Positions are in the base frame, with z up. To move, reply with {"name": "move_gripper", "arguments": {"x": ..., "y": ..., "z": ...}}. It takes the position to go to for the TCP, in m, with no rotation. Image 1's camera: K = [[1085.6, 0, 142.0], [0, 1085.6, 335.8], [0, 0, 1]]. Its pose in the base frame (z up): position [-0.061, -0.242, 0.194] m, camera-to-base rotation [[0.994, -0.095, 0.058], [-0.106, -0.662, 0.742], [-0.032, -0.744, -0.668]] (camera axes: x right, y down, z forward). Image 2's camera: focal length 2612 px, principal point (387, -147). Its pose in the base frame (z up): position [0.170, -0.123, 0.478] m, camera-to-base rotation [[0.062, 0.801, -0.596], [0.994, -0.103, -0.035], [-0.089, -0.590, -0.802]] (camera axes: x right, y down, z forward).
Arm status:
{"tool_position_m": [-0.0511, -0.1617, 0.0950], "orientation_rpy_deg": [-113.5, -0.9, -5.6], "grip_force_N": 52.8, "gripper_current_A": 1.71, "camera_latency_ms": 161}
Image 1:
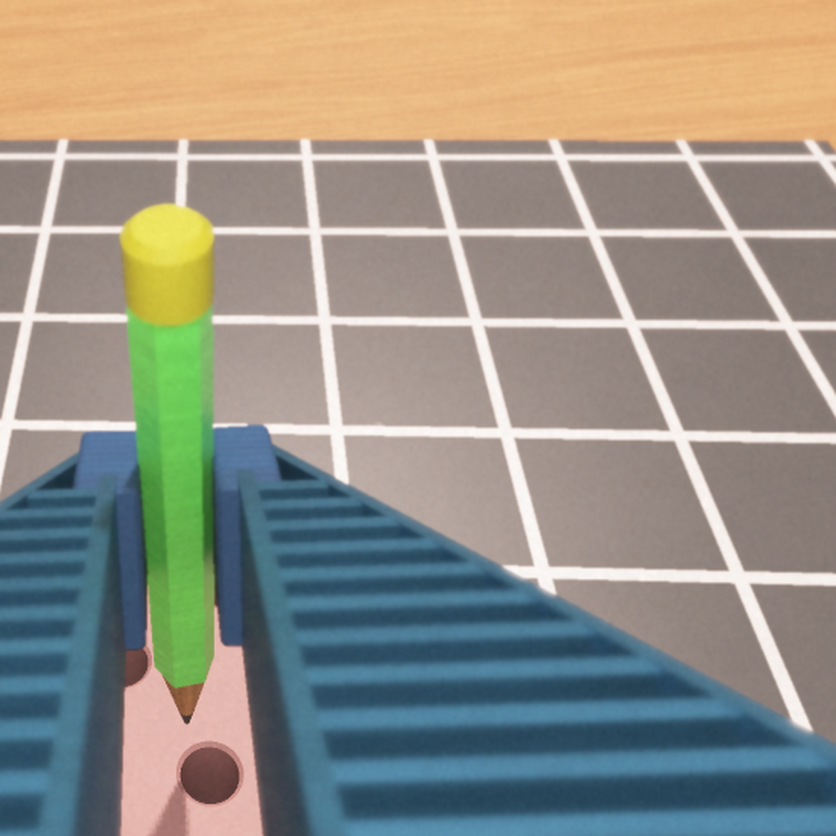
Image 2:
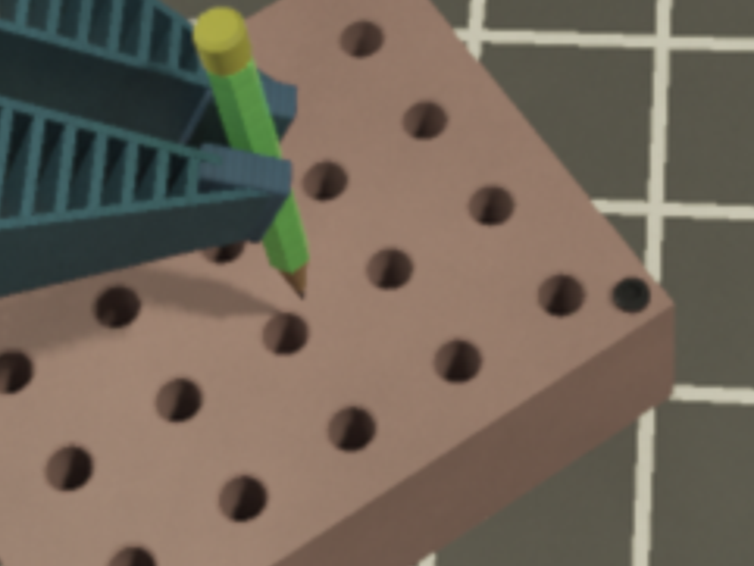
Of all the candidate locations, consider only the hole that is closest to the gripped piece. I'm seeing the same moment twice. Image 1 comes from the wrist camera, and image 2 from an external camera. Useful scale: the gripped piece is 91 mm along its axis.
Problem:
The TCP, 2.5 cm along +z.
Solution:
{"name": "move_gripper", "arguments": {"x": -0.0511, "y": -0.1617, "z": 0.1200}}
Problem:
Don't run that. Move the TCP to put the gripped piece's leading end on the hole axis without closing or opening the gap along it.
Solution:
{"name": "move_gripper", "arguments": {"x": -0.0483, "y": -0.1660, "z": 0.0950}}
